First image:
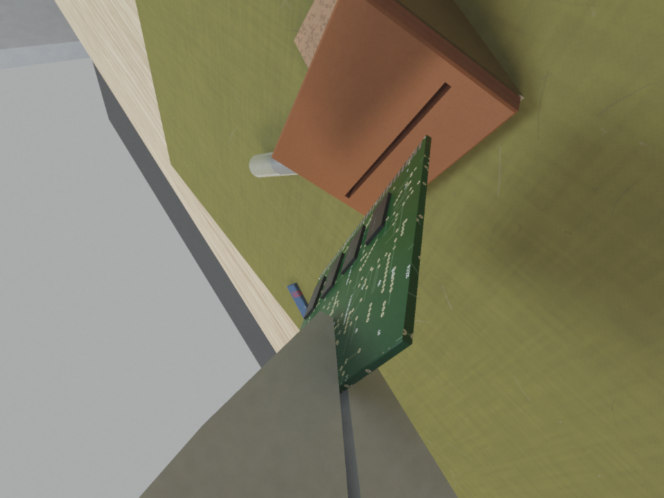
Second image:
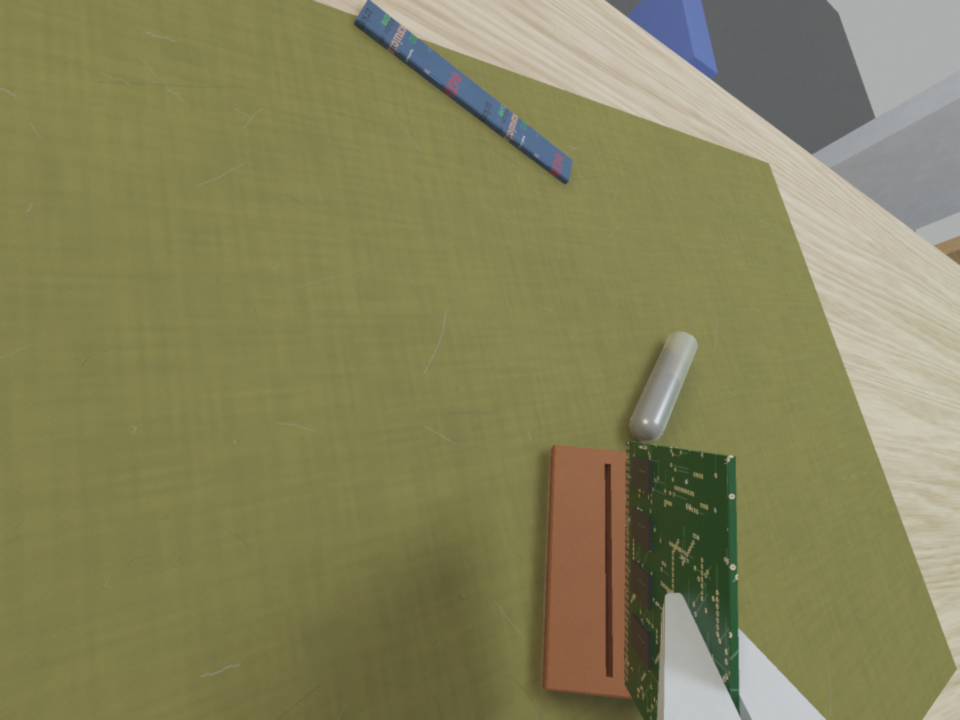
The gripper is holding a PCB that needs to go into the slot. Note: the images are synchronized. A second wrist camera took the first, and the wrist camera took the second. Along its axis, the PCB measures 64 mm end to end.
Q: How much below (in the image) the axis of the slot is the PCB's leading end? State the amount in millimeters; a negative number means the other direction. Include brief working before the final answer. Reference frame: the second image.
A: Leading end at (627, 558), slot at (608, 562)
Gap along the axis ≈ 31.2 mm
Pushed straight in, it lands at (601, 562)
Its miss has a component of 0.6 px down in the image
Scale that way ≈ 3.09 px/mm
Offset = 0.6 / 3.09 = 0.2 mm
Answer: 0.2
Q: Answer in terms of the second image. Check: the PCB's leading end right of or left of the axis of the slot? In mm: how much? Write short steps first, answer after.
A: Leading end at (627, 558), slot at (608, 562)
Gap along the axis ≈ 31.2 mm
Pushed straight in, it lands at (601, 562)
Its miss has a component of 6.9 px left
Scale that way ≈ 2.85 px/mm
Offset = 6.9 / 2.85 = 2.4 mm
Answer: 2.4 mm left
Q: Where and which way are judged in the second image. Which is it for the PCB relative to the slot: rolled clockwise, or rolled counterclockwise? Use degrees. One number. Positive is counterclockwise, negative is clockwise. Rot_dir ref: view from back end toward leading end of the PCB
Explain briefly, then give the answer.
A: Across its leading end, its midline runs from (626, 678) to (628, 445)
Matched to the slot, that would run from (620, 677) to (634, 445)
So it's rolled about 3° counterclockwise
Answer: 3
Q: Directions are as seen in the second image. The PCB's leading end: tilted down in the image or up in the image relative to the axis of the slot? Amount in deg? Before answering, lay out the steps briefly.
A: Leading end at (627, 558)
50 mm back along its center line: (699, 627)
If it were straight, that would be at (697, 547)
The difference has a component of 81.0 px down in the image
At about 5.51 px/mm, that's 81.0 / 5.51 = 14.7 mm
Its back end leans asin(14.7 / 50) = 17° that way, so its leading end points up in the image
Answer: 17° up
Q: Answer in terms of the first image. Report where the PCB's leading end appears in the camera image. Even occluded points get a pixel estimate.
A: (364, 219)
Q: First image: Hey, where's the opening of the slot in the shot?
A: (386, 153)
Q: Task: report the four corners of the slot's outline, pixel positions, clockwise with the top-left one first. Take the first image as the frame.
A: (443, 83), (450, 88), (349, 197), (345, 195)
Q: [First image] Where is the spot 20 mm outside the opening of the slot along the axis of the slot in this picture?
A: (368, 192)
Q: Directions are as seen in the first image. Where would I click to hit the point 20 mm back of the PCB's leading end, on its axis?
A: (352, 261)
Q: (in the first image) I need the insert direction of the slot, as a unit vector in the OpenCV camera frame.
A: [0.37, -0.79, 0.48]
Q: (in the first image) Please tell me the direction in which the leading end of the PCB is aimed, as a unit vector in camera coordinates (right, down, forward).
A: [0.24, -0.66, 0.71]
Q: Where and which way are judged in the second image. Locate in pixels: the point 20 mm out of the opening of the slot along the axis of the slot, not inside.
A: (624, 559)
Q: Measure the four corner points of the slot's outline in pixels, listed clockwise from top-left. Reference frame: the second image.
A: (604, 465), (610, 465), (613, 675), (605, 674)
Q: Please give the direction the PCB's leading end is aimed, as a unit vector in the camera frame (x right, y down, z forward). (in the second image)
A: [0.00, 0.11, 0.99]
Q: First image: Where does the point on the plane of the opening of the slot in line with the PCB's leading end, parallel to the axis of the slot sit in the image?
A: (392, 156)
